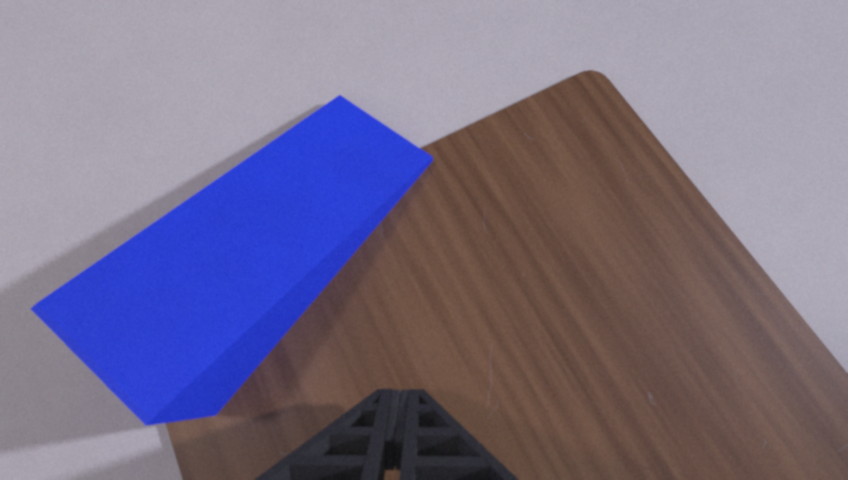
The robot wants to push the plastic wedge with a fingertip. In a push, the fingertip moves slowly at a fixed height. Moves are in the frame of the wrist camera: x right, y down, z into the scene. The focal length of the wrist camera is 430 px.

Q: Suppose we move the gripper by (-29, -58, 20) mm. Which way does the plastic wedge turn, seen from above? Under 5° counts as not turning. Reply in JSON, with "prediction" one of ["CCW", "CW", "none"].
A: {"prediction": "CCW"}

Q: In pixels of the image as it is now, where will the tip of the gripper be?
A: (321, 214)

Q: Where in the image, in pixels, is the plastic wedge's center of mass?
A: (240, 264)

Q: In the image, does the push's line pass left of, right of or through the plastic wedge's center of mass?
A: Right of it

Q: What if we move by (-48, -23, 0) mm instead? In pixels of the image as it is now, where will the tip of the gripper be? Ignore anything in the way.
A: (244, 328)

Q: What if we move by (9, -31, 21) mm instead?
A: (429, 293)

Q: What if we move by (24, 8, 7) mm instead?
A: (477, 419)
